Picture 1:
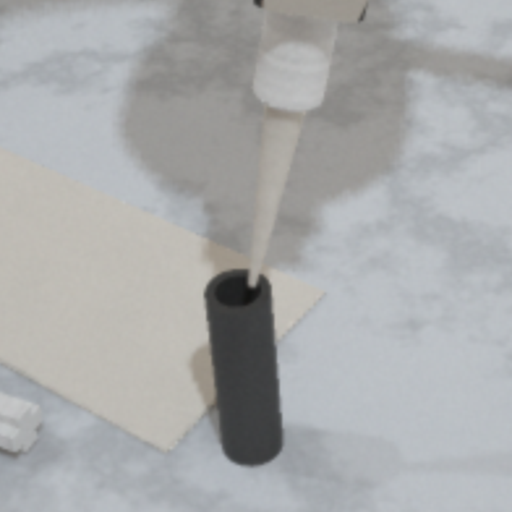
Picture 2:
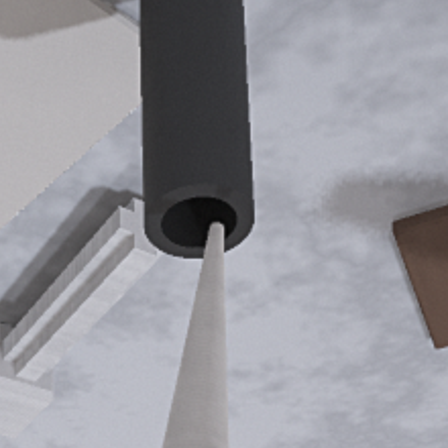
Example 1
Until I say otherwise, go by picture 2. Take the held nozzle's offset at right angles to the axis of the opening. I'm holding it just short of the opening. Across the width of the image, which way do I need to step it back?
To the left.

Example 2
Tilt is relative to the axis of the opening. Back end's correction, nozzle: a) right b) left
a

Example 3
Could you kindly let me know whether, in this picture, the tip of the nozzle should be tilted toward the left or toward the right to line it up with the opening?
The tip should be tilted toward the left.

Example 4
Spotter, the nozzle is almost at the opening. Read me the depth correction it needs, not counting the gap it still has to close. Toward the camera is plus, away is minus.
-3 mm

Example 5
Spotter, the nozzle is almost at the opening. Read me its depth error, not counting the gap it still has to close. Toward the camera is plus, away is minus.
+3 mm

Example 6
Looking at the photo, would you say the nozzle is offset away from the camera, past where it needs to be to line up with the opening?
No

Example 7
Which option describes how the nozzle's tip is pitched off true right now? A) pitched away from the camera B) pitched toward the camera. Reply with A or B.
A

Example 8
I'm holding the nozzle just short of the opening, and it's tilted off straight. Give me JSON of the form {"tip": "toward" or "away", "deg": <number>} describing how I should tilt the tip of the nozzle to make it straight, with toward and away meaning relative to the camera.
{"tip": "toward", "deg": 14}
